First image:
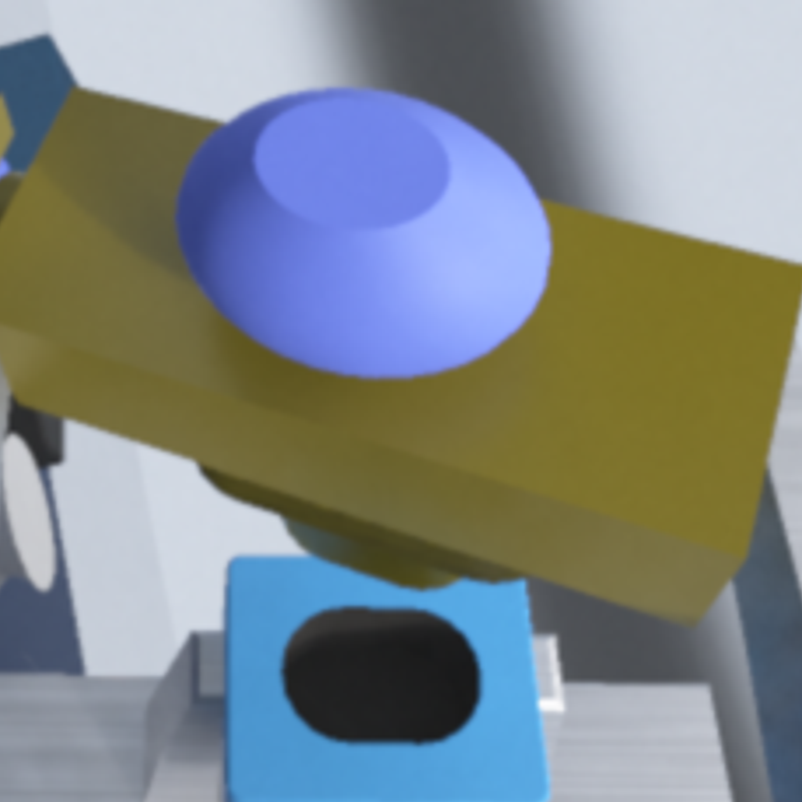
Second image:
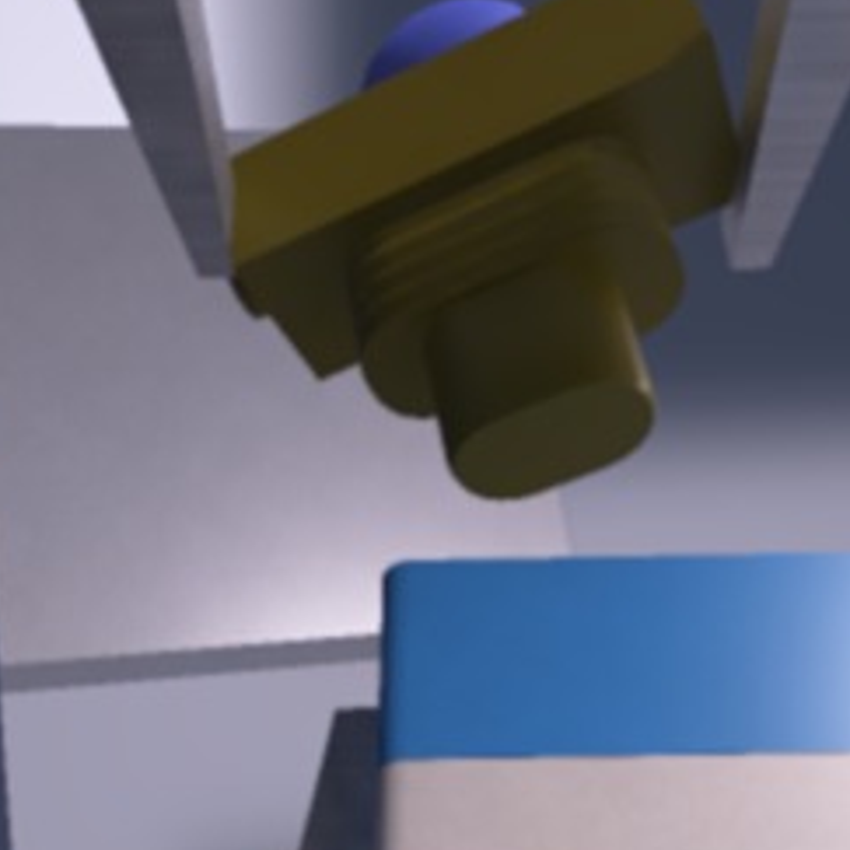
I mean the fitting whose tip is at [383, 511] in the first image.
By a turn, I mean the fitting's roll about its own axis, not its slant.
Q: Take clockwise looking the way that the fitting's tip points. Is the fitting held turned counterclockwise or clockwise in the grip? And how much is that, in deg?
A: clockwise, 21 deg
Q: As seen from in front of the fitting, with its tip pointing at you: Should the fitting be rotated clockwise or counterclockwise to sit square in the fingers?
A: clockwise
